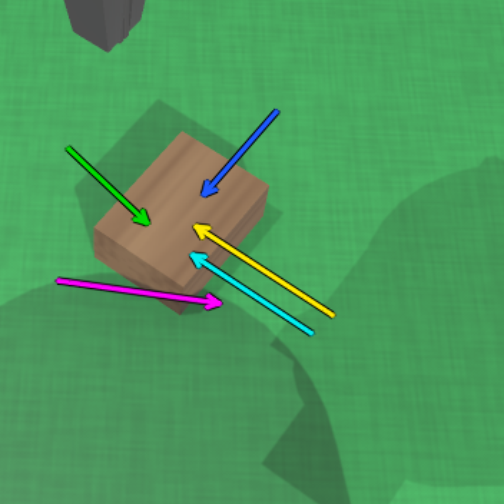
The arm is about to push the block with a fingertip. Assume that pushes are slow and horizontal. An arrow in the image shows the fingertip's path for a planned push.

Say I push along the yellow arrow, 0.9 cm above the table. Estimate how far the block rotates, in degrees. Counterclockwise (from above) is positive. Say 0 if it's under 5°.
0
